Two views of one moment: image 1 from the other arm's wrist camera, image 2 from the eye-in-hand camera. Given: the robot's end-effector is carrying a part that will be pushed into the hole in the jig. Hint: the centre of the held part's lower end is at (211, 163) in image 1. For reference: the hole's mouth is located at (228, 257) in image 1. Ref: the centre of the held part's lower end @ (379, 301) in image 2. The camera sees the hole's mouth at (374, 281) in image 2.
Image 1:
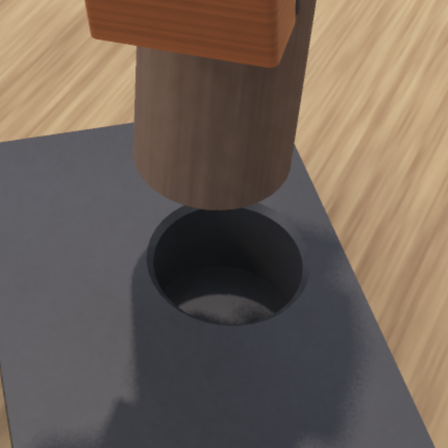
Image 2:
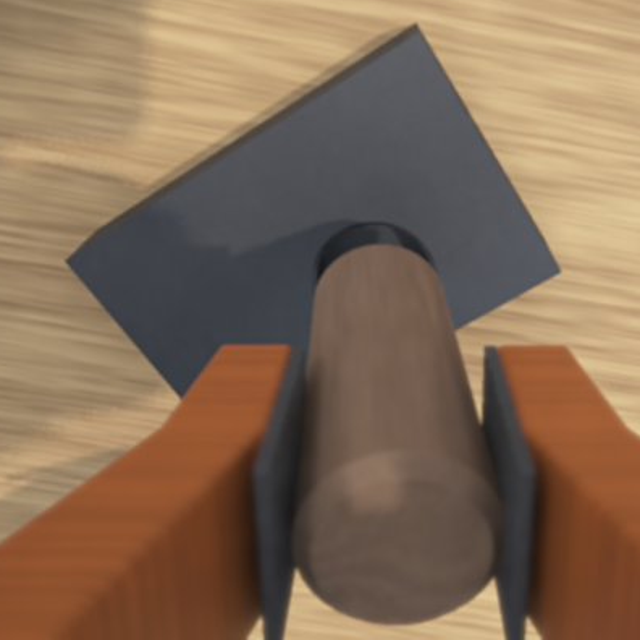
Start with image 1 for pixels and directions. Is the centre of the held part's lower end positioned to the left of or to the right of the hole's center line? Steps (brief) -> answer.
Tip at (211, 163), hole at (228, 257)
Gap along the axis ≈ 18.1 mm
Pushed straight in, it lands at (205, 244)
Its miss has a component of 24.7 px to the left
Scale that way ≈ 6.45 px/mm
Offset = 24.7 / 6.45 = 3.8 mm
Final answer: Left
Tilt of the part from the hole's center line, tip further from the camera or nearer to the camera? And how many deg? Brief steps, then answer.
If it were straight, the part would be seen about 44° from end-on
It's seen about 47° from end-on
Its tail end leans 47 - 44 = 3° further from the camera, so its tip points nearer to the camera
Final answer: 3° nearer
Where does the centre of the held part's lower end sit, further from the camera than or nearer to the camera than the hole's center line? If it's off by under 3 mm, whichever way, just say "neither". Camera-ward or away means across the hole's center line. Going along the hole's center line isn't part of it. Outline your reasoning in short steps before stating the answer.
Image 1: tip at (211, 163), hole at (228, 257)
Image 2: tip at (379, 301), hole at (374, 281)
Let g be the gap along the axis, d the offset away from image 1's camera, and s the offset to the right in image 1
s ≈ -3.8 mm
In image 1 it looks 13.1 mm out along the axis: 0.64 g + 0.77 d + 0.01 s = 13.1
In image 2 it looks 1.1 mm across the axis (right is positive): 0.96 d + 0.28 s = 1.1
Solving: g = 17.8 mm, d = 2.3 mm
Final answer: neither
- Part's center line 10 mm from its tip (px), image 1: (216, 110)
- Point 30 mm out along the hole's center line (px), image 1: (243, 116)
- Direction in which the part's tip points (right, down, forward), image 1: [-0.07, 0.78, 0.62]
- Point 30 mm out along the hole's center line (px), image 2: (369, 355)
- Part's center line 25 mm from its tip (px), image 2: (385, 373)
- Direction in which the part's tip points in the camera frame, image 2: [-0.06, -0.36, 0.93]
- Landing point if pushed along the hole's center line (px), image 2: (381, 262)
